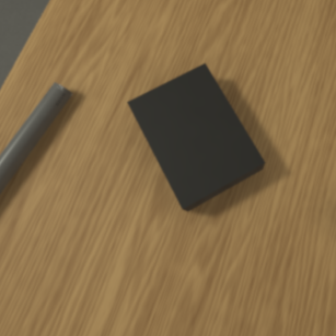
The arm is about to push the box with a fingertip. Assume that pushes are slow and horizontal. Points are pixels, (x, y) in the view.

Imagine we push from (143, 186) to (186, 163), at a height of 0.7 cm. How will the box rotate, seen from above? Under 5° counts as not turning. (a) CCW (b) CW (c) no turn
a
